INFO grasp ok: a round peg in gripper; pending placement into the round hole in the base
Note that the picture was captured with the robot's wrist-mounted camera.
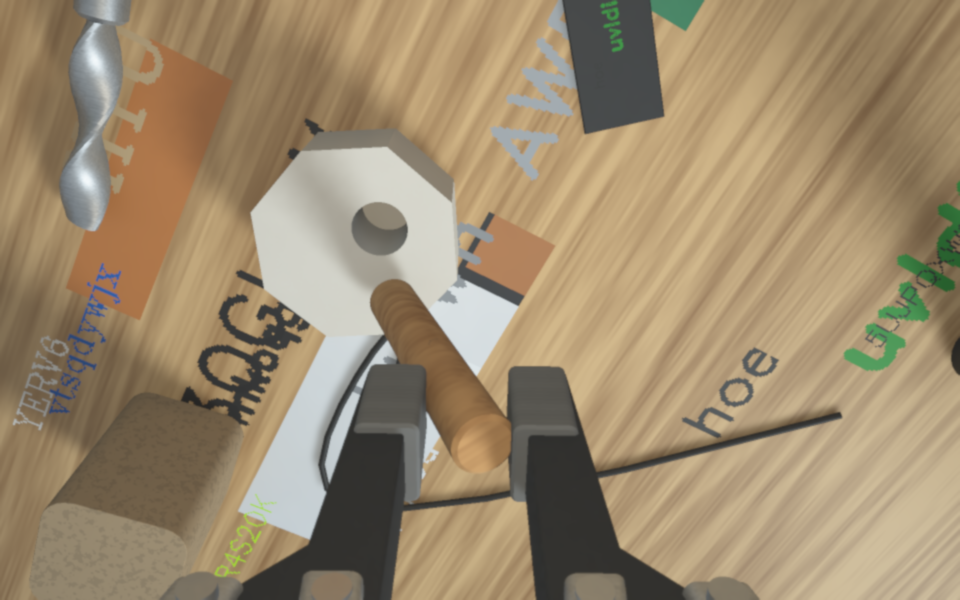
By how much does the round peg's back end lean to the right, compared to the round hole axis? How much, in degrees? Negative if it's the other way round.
17.5
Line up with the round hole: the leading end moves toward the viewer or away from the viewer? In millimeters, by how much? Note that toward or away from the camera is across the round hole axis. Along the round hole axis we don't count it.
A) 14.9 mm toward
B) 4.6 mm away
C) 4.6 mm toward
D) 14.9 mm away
A
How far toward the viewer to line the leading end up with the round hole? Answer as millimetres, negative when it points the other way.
14.9
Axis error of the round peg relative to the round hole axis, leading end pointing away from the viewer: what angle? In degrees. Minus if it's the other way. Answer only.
7.3
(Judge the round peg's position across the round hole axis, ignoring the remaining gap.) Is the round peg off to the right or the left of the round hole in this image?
The right
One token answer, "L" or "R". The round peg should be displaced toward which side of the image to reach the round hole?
L
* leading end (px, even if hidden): [392, 299]
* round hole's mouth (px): [379, 229]
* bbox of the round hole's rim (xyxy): [351, 202, 407, 255]
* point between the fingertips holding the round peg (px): [466, 399]
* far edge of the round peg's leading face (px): [387, 317]
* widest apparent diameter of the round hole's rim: 57 px
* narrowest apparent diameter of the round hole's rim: 53 px
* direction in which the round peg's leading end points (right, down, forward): [-0.33, -0.36, 0.87]
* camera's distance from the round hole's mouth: 18.1 cm
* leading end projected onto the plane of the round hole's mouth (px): [393, 293]
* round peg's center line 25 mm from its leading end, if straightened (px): [380, 348]
